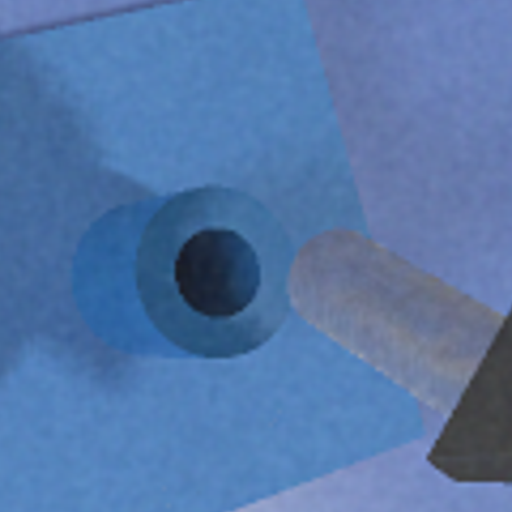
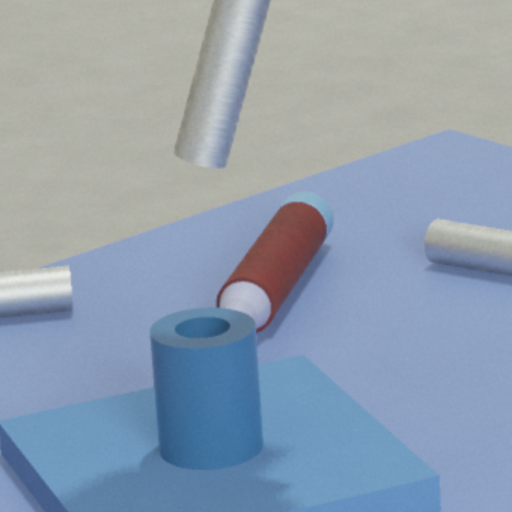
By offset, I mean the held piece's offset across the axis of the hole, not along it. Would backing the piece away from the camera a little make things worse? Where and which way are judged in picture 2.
No
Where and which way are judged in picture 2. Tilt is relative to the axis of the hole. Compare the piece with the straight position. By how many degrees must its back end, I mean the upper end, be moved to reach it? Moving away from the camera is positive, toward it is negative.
-4°
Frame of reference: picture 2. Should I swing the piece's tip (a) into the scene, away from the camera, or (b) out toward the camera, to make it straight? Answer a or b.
a
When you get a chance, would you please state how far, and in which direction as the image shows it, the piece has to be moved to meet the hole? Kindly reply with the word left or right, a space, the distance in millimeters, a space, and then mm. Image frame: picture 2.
left 2.3 mm
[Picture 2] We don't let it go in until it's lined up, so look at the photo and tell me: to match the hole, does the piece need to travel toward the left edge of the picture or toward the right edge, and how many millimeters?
Toward the left edge, 2.3 mm
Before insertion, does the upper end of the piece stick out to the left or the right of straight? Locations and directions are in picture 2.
right
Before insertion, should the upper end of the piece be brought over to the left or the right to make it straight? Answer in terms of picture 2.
left
